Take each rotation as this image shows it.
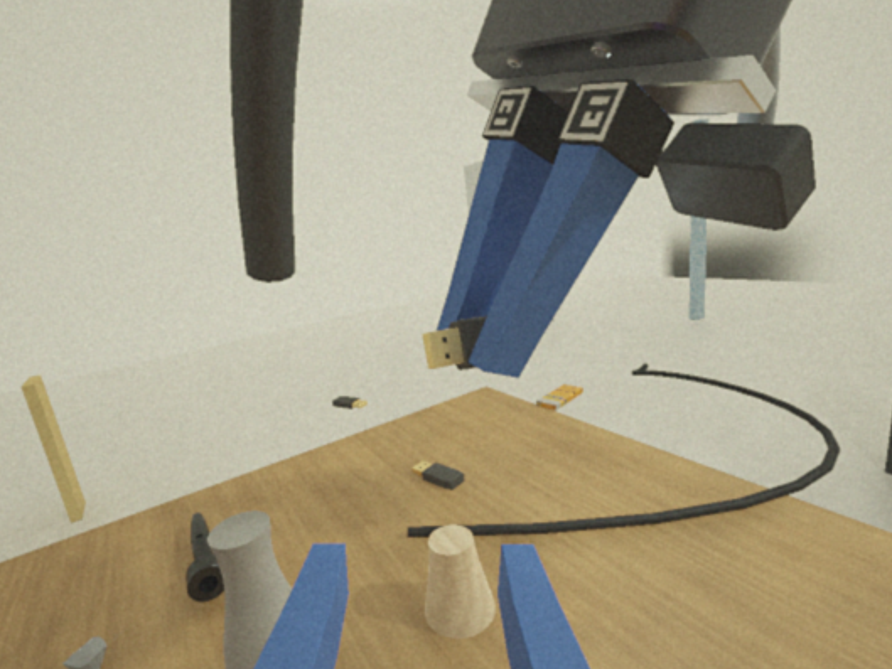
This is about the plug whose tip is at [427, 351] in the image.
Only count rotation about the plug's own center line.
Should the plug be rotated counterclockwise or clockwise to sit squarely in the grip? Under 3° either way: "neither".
clockwise
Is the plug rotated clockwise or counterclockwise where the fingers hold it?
counterclockwise
